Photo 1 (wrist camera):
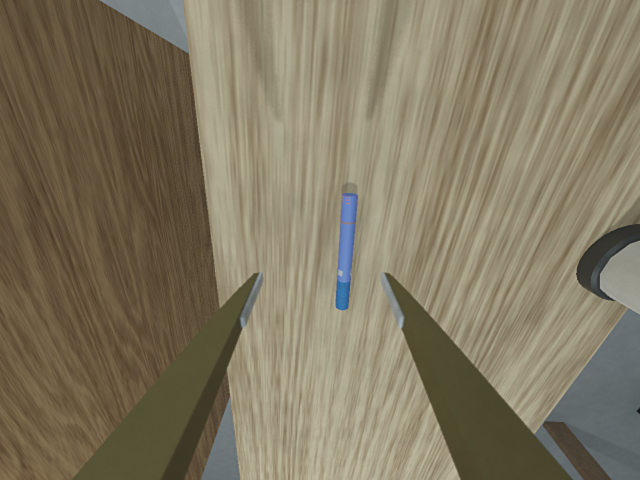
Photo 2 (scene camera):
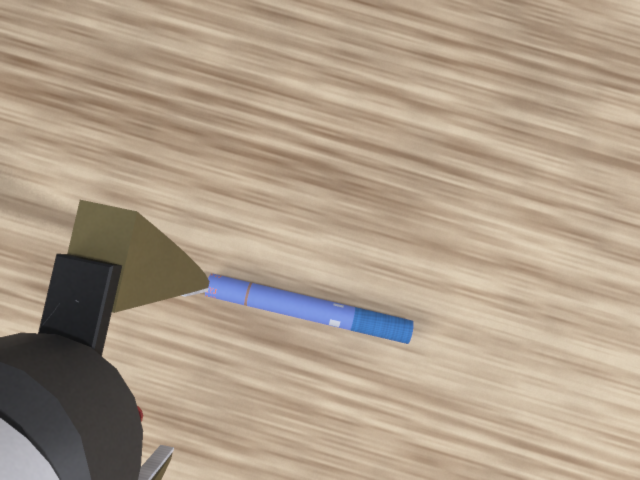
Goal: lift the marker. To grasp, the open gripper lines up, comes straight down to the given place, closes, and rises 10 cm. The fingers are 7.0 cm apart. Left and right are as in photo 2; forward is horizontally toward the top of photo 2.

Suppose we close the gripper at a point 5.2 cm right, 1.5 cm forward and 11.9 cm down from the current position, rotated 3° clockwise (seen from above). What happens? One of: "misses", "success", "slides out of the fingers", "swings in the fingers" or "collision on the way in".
success
